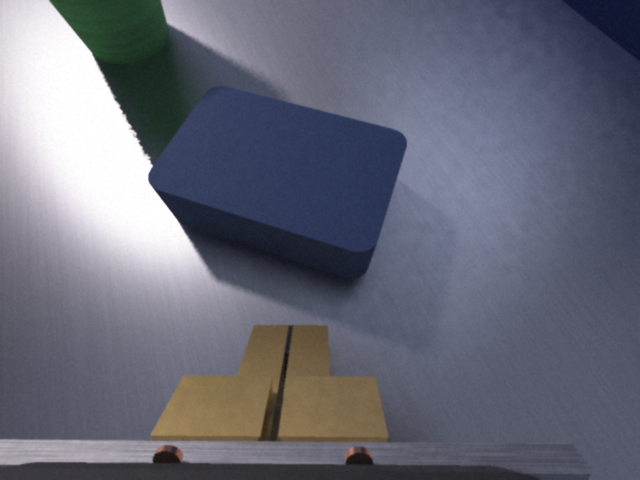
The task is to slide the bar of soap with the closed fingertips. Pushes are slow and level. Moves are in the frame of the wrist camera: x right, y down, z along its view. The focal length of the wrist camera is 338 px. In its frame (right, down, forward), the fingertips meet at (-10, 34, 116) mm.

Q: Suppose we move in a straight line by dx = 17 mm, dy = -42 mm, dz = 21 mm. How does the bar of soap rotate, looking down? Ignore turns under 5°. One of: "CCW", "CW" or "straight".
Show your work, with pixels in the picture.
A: The push goes from (291, 337) to (338, 220).
In the picture, it goes mostly up.
The center of mass is at (284, 178).
The push's line passes right of the center of mass.
Pushing up, right of the center of mass, turns it counterclockwise.
Answer: CCW
